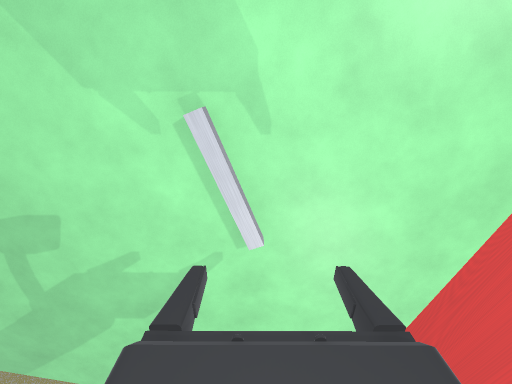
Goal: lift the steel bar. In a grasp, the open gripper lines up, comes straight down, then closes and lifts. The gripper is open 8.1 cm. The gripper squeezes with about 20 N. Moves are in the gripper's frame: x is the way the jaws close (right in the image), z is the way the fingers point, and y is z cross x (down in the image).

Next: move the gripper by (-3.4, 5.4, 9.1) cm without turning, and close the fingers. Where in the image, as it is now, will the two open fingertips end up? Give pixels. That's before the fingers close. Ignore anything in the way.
(197, 248) and (270, 249)

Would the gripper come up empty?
Yes

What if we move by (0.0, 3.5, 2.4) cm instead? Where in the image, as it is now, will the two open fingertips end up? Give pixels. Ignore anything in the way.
(216, 283) and (318, 283)

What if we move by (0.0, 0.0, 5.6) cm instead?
(220, 224) and (313, 224)

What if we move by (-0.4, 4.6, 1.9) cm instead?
(212, 298) and (313, 298)

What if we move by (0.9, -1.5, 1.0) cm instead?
(221, 243) and (345, 243)

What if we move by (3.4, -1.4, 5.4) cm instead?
(258, 211) and (356, 211)

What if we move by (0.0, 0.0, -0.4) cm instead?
(205, 276) and (336, 276)

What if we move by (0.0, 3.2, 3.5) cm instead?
(218, 270) and (315, 271)
